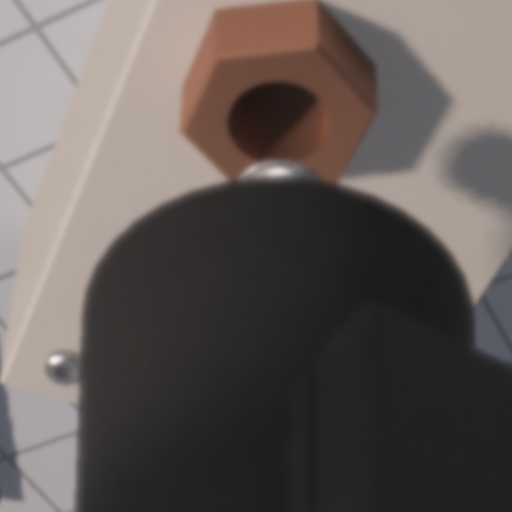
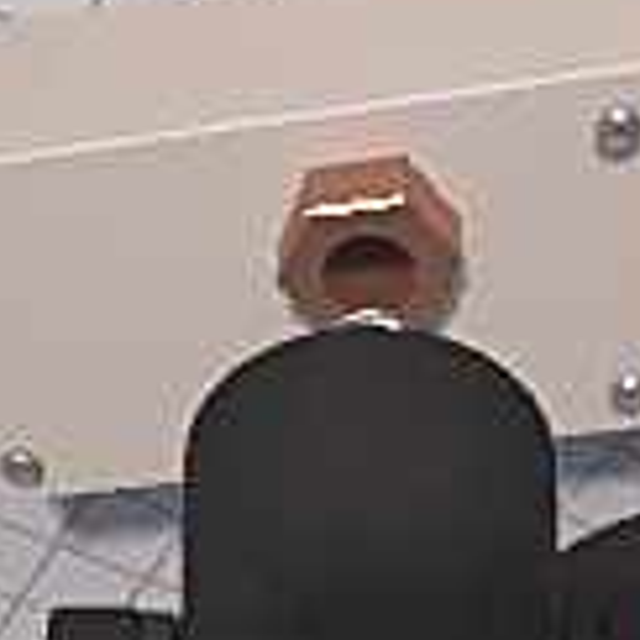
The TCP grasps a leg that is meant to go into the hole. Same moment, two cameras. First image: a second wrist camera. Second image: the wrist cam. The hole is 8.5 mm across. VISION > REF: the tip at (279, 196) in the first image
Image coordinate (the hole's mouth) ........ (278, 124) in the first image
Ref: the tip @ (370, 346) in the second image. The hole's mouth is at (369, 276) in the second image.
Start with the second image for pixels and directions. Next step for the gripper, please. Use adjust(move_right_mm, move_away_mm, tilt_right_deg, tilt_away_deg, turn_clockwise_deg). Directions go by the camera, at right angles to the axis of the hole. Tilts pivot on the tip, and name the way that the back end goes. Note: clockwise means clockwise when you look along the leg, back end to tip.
adjust(-0.1, -0.2, 0, 0, 0)
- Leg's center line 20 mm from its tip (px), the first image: (278, 377)
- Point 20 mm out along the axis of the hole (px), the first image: (276, 289)
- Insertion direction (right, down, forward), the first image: [0.00, -0.78, 0.62]
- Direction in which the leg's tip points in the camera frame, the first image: [0.00, -0.78, 0.62]
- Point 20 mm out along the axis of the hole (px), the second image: (369, 431)
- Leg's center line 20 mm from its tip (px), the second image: (370, 516)
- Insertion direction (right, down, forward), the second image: [0.00, -0.78, 0.62]
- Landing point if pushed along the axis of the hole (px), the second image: (370, 277)
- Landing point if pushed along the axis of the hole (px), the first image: (280, 124)
